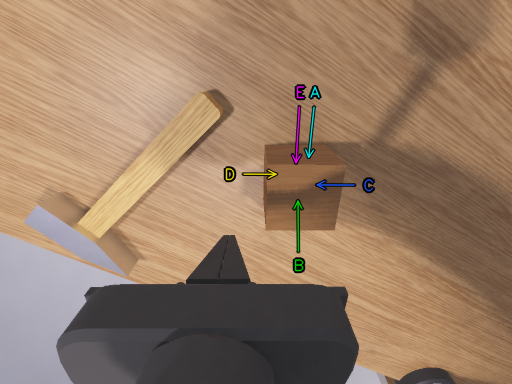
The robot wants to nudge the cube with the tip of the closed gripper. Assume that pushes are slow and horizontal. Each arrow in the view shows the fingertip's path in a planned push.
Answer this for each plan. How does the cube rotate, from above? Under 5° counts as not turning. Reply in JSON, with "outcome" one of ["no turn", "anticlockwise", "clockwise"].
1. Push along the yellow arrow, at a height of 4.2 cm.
{"outcome": "clockwise"}
